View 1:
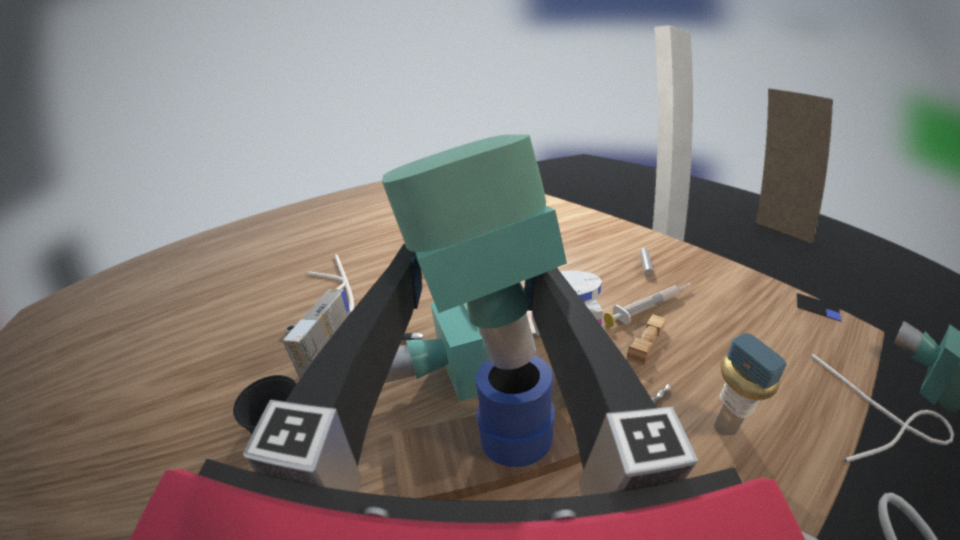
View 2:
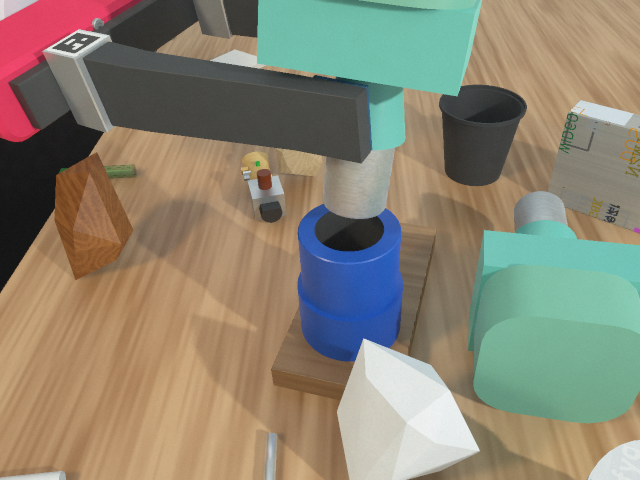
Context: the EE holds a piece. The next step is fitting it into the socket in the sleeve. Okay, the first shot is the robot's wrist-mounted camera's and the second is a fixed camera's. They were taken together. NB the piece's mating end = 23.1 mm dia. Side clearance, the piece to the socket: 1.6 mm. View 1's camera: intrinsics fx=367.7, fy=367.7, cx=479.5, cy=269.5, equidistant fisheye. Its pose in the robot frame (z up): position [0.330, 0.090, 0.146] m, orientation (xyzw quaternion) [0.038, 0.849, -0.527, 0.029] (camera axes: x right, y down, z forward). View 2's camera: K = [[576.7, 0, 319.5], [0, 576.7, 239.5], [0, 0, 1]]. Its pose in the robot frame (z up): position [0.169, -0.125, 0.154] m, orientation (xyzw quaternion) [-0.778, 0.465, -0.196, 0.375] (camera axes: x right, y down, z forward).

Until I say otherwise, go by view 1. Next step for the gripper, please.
Swing the piece's rear end 11 deg right, pivoting on its bottom. Shift the piece 2.1 mm toward the camera. Then guide it straight in.

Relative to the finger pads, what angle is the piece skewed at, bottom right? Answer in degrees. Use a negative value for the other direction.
18
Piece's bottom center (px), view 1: (513, 354)
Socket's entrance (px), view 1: (514, 375)
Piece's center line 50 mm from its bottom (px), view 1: (485, 264)
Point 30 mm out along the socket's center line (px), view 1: (511, 327)
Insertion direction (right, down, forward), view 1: [0.09, 0.89, 0.44]
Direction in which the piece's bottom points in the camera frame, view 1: [0.28, 0.87, 0.40]
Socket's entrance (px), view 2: (349, 228)
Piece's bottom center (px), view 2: (353, 204)
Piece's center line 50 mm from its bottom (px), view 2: (371, 64)
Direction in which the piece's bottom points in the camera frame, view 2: [-0.08, 0.85, 0.52]
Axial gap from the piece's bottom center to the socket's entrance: 12.4 mm
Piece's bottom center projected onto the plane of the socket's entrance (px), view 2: (353, 230)
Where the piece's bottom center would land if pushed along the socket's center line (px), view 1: (514, 372)

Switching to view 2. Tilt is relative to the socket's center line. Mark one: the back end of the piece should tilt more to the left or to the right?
left

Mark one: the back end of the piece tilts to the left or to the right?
right
